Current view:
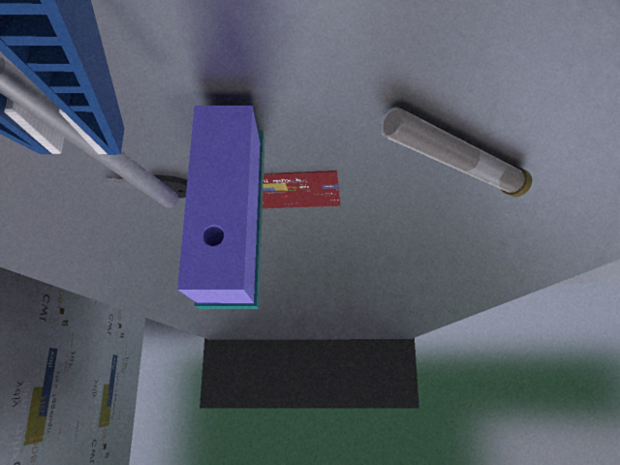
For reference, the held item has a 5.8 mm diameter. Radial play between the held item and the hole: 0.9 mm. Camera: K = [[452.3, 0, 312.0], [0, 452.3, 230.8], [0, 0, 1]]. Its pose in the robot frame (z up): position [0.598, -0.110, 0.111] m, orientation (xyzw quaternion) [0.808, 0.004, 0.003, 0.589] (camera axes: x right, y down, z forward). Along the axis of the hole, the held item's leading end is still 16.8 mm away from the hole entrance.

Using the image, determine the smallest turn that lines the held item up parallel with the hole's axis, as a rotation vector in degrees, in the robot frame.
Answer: [0, 0, -13]
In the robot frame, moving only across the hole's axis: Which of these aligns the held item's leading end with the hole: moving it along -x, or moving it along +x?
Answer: +x
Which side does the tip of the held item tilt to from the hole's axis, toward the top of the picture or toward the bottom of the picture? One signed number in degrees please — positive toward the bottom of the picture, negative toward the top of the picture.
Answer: +0.3
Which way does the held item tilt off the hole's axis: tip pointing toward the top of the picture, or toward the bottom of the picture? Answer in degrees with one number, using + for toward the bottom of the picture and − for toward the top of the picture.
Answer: +0.3
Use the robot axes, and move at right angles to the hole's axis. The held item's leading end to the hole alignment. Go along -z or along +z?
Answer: +z
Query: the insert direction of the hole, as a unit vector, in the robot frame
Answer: [0.00, -1.00, 0.00]
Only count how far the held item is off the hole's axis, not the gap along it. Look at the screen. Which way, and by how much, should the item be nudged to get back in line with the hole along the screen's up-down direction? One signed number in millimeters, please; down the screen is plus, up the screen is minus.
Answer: +7 mm
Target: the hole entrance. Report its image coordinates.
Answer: (213, 235)
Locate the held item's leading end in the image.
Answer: (171, 200)
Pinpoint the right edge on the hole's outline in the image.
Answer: (223, 235)
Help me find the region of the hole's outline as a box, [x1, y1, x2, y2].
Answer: [202, 225, 223, 245]
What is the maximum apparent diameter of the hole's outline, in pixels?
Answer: 21
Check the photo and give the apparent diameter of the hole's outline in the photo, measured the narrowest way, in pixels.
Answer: 20
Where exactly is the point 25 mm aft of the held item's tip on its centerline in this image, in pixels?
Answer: (127, 168)
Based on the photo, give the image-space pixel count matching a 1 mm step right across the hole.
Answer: 2.7
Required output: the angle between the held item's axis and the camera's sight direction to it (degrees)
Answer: 36.4
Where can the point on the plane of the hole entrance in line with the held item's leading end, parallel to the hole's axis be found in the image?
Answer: (184, 217)
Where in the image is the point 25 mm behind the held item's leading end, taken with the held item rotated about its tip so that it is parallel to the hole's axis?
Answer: (146, 168)
